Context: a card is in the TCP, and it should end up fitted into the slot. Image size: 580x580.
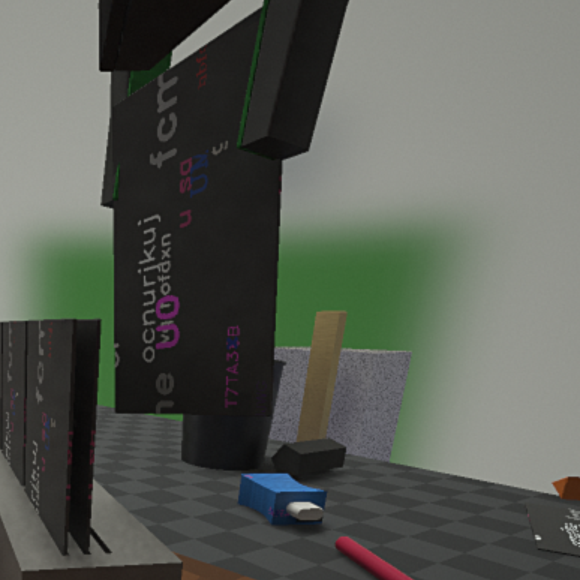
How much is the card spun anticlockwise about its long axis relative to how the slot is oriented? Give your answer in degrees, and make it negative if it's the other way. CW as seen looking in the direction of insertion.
22
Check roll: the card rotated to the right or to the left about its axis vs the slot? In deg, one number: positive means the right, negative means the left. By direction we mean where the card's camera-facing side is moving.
22
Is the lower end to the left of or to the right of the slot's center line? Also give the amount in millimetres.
25.6 mm right
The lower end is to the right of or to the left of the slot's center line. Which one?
right
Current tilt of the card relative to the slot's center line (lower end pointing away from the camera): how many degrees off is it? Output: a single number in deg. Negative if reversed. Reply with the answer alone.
-5
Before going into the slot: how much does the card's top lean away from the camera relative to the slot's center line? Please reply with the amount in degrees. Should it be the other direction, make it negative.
5
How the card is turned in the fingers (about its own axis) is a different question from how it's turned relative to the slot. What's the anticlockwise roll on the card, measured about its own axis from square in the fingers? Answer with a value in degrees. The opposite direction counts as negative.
10
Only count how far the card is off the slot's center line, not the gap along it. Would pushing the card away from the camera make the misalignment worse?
Yes
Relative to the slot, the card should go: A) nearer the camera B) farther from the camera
A
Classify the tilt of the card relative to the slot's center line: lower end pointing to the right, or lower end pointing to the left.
right
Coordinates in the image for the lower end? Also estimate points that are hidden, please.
(181, 414)
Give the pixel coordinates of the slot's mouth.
(79, 515)
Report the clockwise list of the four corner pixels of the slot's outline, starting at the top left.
(55, 489), (60, 488), (112, 552), (104, 552)
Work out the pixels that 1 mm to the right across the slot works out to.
3.6
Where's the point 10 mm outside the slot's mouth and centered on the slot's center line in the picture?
(80, 480)
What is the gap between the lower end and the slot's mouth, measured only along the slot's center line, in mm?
27.6
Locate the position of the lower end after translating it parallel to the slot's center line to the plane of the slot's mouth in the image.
(172, 511)
